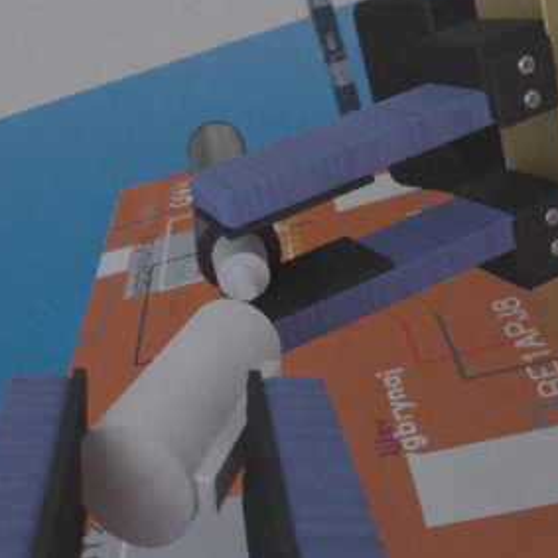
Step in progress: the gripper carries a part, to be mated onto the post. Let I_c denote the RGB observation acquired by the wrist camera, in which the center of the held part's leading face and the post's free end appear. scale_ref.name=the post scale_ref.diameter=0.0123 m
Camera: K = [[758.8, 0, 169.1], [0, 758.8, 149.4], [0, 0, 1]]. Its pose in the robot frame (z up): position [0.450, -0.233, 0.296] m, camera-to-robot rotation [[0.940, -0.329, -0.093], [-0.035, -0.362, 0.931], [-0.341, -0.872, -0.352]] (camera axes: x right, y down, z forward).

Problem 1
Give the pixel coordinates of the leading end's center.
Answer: [234, 344]
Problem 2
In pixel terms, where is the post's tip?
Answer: [247, 292]
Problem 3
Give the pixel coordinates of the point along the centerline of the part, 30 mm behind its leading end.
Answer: [163, 442]
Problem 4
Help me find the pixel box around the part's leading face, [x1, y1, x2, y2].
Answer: [189, 298, 281, 389]
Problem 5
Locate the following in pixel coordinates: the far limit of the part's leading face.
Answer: [240, 389]
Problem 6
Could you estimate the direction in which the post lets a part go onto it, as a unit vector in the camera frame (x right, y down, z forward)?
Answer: [0.00, -0.26, 0.96]
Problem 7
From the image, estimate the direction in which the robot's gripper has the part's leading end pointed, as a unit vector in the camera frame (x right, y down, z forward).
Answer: [0.40, -0.21, 0.89]
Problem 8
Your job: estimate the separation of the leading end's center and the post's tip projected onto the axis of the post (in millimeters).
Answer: 25 mm
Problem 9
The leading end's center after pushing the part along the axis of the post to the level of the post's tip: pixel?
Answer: [224, 280]
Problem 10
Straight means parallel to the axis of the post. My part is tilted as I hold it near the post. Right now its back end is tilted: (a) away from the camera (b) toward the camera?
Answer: b
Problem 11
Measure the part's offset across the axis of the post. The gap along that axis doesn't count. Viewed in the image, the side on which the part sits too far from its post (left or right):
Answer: Left
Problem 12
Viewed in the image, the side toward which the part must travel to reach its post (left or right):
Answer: Right
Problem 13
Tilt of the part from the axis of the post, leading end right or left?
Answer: right
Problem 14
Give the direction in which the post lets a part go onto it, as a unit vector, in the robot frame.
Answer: [0.00, 0.99, -0.11]
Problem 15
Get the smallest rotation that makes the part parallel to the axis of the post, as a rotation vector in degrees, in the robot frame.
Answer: [10, 2, 21]
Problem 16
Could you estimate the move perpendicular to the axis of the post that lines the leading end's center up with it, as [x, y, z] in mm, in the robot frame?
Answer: [3.4, -0.5, -4.2]
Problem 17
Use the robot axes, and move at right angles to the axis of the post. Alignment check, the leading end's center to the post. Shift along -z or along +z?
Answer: -z
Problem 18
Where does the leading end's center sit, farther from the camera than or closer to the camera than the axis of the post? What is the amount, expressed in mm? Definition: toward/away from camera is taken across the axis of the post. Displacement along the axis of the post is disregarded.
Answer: closer, 4 mm
